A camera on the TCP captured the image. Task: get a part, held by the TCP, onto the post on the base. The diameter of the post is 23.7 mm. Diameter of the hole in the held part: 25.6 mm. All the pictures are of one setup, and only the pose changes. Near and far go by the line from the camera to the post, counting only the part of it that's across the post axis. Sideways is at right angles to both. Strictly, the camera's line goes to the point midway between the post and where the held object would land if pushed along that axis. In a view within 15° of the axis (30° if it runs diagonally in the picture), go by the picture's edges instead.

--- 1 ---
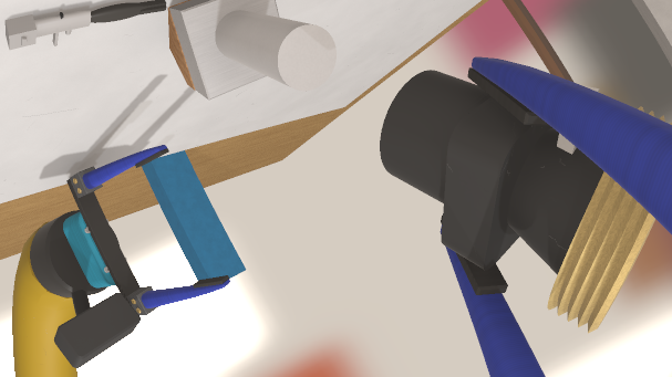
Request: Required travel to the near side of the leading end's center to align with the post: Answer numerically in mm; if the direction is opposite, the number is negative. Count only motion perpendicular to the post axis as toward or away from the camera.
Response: 2.7
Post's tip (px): [308, 58]
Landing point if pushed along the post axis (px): [307, 77]

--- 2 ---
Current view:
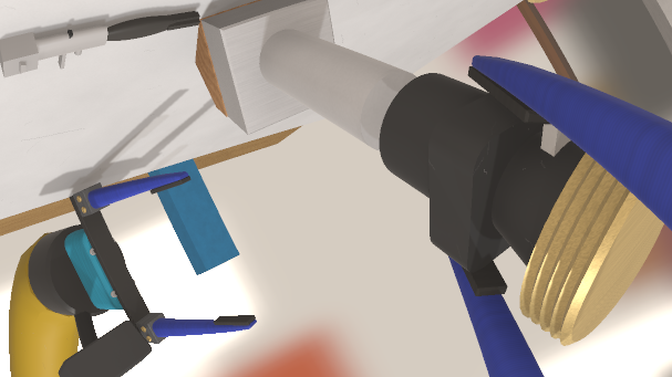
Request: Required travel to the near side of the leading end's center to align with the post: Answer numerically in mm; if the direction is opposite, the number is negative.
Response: 0.0
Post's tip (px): [394, 112]
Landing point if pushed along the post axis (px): [394, 112]

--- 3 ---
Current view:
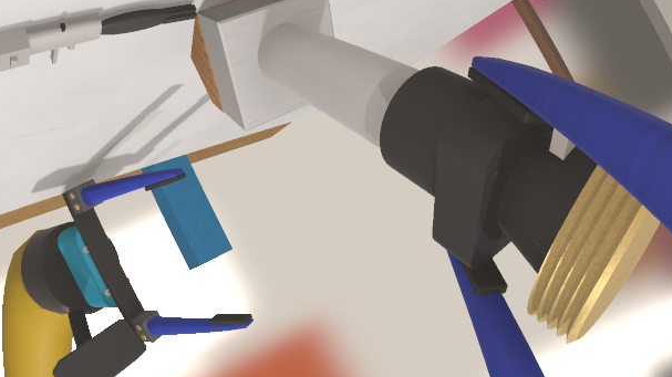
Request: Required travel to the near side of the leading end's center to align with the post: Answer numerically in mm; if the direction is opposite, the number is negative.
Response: 0.2
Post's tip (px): [399, 109]
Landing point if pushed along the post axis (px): [400, 108]

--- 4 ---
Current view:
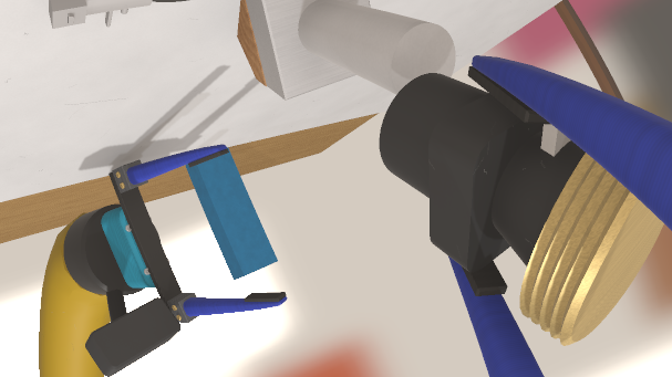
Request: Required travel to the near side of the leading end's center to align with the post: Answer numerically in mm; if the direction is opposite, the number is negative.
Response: -3.7
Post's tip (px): [425, 63]
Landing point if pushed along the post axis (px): [393, 109]

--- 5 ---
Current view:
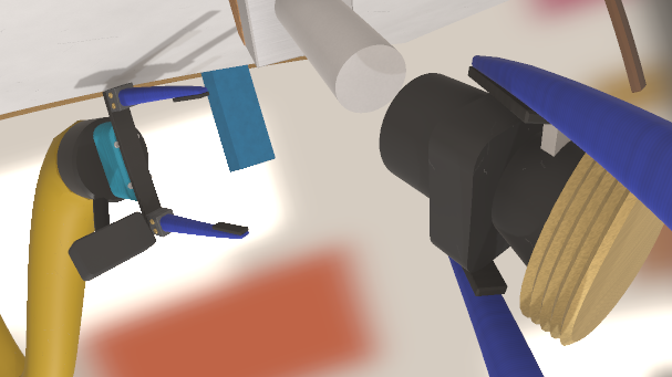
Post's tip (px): [371, 80]
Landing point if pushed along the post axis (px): [378, 77]

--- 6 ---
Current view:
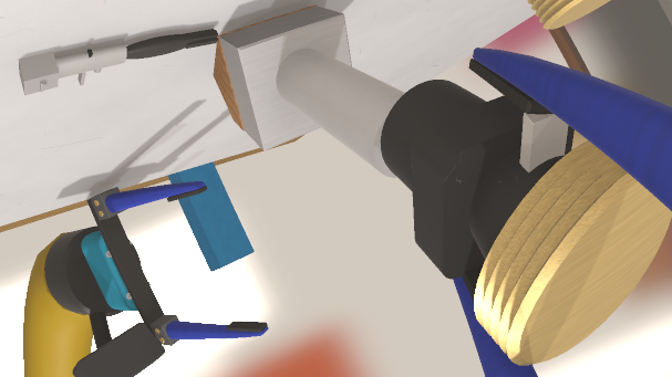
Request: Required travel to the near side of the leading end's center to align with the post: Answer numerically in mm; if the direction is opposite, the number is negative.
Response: -3.3
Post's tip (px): [407, 140]
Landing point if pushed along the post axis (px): [409, 120]

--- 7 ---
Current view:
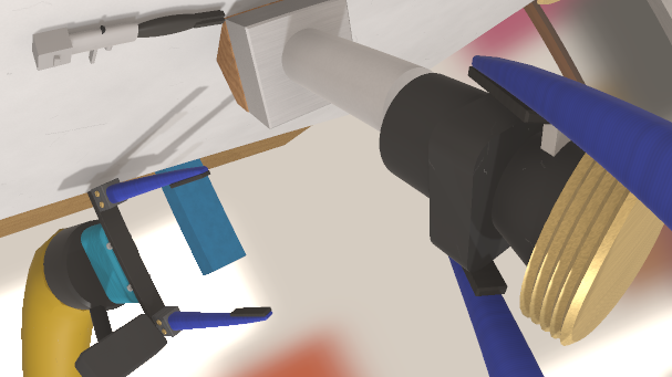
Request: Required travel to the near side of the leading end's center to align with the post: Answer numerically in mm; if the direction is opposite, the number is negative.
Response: -9.3
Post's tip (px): [413, 105]
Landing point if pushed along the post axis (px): [387, 108]

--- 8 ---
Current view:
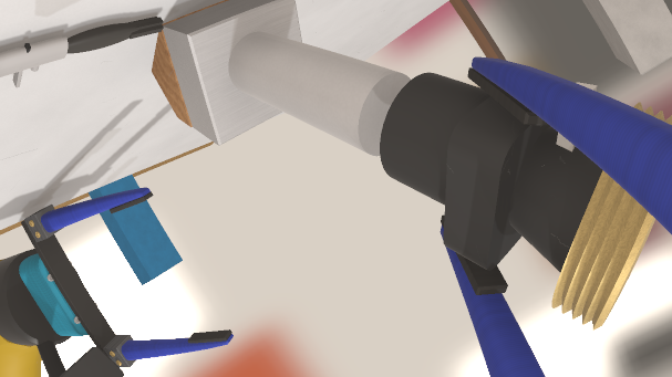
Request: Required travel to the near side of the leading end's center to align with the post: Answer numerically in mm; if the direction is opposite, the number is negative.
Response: 0.1
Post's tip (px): [389, 115]
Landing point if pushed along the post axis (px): [389, 115]
